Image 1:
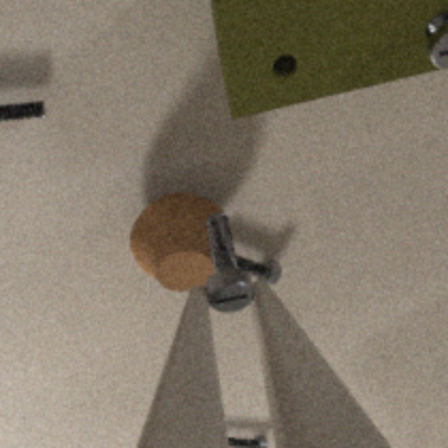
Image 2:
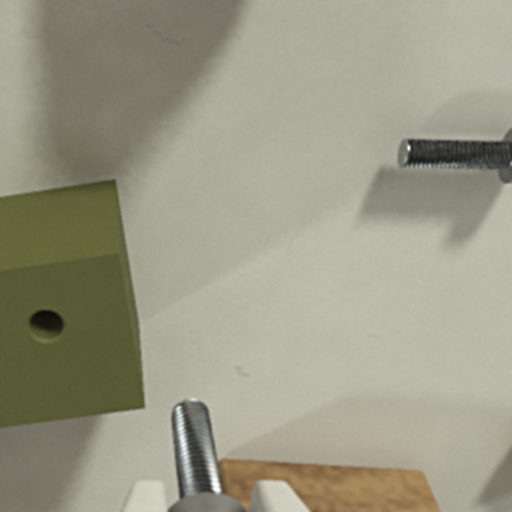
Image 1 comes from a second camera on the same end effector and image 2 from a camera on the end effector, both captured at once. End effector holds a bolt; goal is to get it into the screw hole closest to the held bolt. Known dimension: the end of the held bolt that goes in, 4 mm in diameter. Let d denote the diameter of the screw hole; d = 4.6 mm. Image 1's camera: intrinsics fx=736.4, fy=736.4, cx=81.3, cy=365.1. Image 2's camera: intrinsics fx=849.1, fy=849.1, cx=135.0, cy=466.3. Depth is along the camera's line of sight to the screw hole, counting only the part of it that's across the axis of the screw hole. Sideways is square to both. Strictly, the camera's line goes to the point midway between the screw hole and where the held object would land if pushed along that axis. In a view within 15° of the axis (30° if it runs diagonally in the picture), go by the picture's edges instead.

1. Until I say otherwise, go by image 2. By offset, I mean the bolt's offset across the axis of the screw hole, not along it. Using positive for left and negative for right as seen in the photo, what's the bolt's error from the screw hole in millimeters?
-16.3 mm
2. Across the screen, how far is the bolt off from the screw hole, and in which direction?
16.3 mm to the right
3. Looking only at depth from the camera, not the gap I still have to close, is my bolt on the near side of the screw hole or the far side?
It's on the near side.
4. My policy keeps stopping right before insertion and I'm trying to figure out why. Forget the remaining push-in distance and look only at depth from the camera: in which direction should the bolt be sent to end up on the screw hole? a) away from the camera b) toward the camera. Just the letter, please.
a
